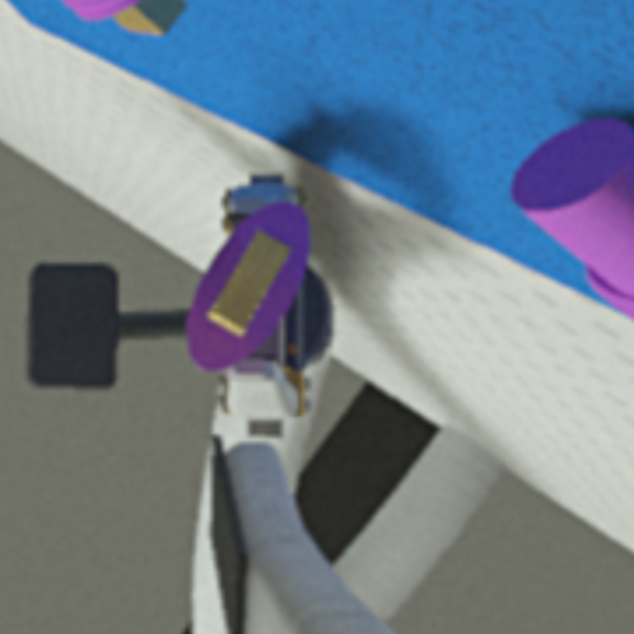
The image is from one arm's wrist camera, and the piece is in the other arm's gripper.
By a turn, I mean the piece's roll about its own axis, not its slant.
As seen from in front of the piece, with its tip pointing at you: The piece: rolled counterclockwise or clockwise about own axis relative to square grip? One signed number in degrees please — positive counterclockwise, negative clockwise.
-30
